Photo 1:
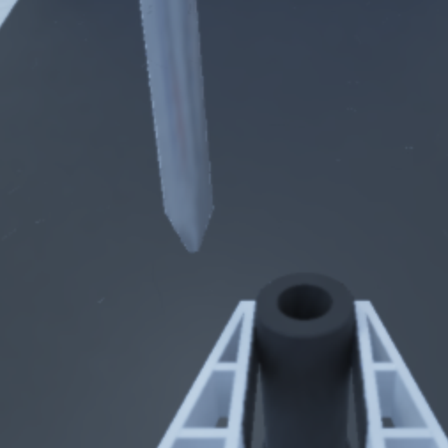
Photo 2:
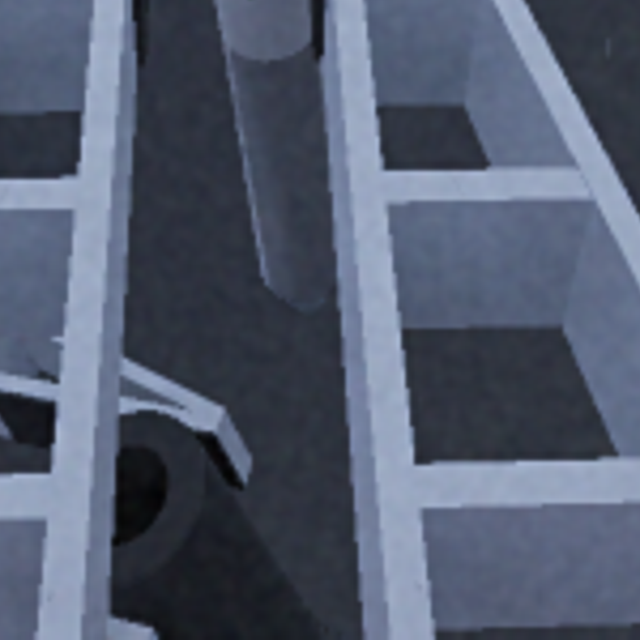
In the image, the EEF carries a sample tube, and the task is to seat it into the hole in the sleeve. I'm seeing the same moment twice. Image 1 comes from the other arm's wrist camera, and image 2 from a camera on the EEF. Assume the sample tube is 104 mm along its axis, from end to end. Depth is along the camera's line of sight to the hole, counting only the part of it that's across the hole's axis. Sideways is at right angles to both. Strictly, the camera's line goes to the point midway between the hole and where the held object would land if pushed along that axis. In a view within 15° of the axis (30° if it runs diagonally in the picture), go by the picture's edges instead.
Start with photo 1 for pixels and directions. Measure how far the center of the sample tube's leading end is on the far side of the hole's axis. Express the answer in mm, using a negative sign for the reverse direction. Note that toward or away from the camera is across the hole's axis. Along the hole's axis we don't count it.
19.0
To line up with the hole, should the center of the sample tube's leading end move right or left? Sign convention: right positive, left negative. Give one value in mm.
21.6
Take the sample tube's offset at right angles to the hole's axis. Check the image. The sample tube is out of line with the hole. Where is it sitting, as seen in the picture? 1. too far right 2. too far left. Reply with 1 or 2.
2
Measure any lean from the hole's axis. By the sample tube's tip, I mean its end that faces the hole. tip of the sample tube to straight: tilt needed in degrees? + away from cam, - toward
+15°
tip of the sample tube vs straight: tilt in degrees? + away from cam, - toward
-15°
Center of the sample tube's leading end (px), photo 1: (193, 250)
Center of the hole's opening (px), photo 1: (304, 301)
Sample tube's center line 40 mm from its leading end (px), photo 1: (172, 47)
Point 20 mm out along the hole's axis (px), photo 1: (303, 213)
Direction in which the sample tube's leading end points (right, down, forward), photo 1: [0.01, 0.91, 0.42]
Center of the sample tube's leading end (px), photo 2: (308, 304)
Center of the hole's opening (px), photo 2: (124, 494)
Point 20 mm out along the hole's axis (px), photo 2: (51, 394)
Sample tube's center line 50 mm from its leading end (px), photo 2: (270, 31)
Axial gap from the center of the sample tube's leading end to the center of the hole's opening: 1.1 mm
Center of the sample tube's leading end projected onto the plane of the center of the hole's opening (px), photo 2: (311, 310)
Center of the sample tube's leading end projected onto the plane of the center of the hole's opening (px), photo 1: (193, 254)
